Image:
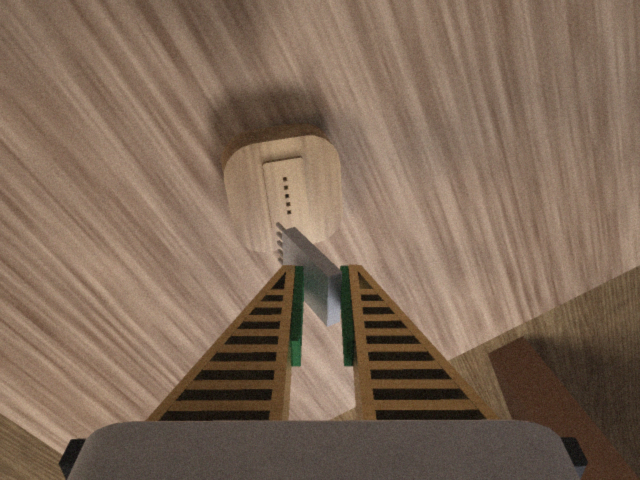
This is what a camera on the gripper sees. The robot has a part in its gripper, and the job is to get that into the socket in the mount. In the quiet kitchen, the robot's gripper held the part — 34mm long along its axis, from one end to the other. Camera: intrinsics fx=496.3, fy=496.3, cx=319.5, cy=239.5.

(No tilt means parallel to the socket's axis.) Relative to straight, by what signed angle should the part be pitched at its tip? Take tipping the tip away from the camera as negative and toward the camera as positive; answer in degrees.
-6.3°

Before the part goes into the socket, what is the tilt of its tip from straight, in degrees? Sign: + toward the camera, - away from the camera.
+6.3°

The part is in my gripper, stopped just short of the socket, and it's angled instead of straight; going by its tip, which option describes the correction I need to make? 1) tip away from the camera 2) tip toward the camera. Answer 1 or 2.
1

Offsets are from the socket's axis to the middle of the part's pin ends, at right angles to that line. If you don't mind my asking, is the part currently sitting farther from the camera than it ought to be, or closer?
farther

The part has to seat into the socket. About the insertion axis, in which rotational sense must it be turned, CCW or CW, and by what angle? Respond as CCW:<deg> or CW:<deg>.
CCW:4.2

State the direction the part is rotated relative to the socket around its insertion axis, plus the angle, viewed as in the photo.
clockwise, 4.2°

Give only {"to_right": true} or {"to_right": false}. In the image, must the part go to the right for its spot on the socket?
{"to_right": true}

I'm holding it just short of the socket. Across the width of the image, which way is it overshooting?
To the left.

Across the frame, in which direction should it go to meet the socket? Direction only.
right

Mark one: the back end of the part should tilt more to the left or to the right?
left

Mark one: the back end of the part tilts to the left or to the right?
right

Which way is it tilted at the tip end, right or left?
left
